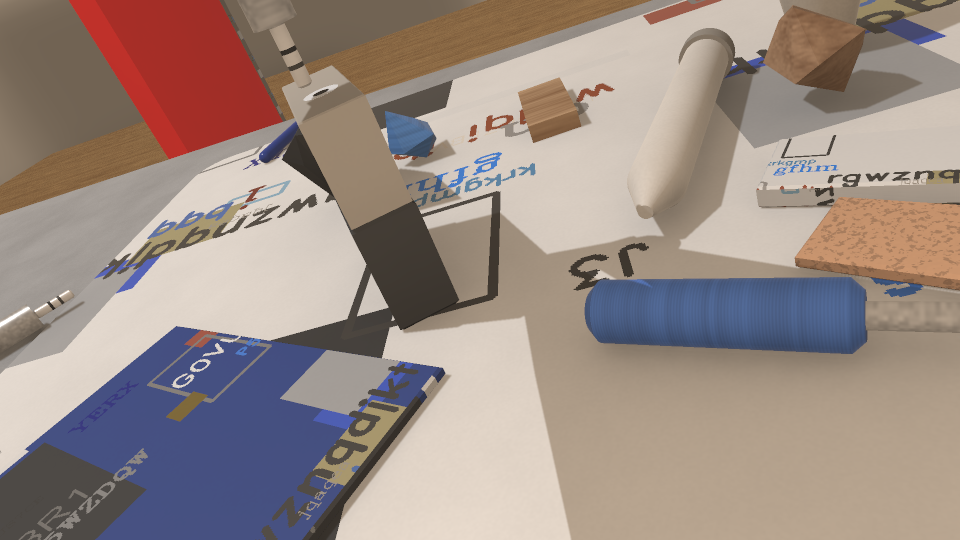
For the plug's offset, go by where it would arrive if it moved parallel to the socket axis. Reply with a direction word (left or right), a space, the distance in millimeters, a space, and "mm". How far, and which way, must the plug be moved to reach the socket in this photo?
right 2.4 mm
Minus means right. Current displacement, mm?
2.4 mm
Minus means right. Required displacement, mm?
-2.4 mm
